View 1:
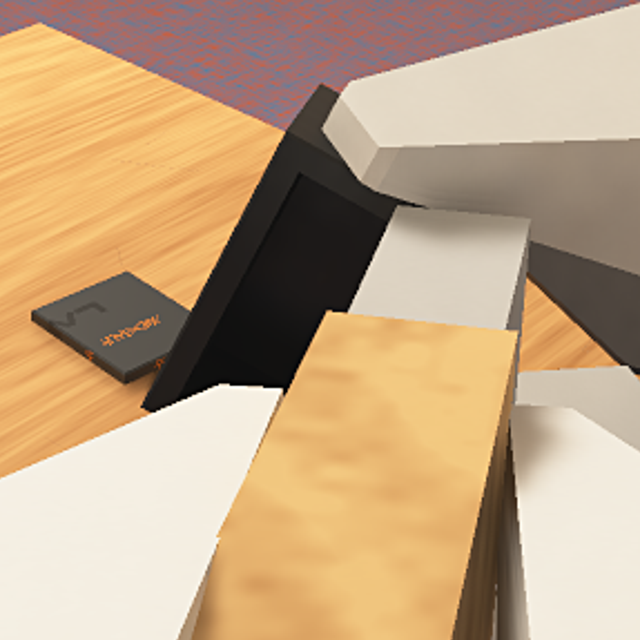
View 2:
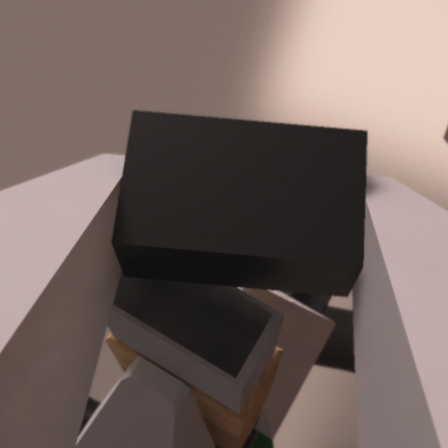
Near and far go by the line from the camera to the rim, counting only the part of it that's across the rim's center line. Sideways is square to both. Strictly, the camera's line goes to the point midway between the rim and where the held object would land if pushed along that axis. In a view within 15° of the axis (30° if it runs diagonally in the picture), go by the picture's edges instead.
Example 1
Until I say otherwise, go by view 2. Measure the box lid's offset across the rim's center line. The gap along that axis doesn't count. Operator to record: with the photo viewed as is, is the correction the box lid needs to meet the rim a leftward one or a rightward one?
Leftward
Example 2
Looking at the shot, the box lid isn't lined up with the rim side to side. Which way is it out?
Right
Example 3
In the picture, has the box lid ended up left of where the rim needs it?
No
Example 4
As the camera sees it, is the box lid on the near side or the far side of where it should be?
the far side
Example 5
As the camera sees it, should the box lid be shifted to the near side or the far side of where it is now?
the near side
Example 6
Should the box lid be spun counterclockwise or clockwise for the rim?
Clockwise
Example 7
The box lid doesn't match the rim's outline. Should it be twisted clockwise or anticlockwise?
clockwise
